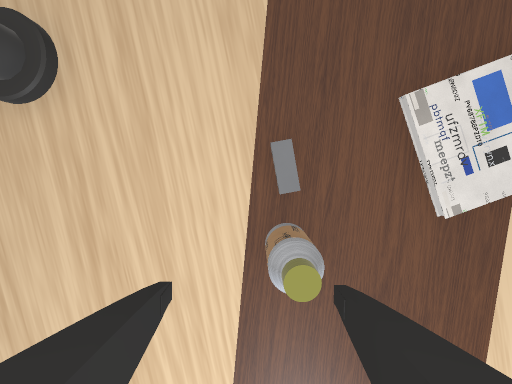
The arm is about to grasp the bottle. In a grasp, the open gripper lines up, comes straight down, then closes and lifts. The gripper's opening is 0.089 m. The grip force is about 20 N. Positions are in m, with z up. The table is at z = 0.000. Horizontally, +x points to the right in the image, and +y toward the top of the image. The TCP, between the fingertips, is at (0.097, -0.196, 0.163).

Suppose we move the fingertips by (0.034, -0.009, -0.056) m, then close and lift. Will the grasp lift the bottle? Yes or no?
Yes

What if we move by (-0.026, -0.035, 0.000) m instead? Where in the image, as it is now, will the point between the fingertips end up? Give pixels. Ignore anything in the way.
(207, 352)

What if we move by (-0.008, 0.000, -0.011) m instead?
(239, 283)
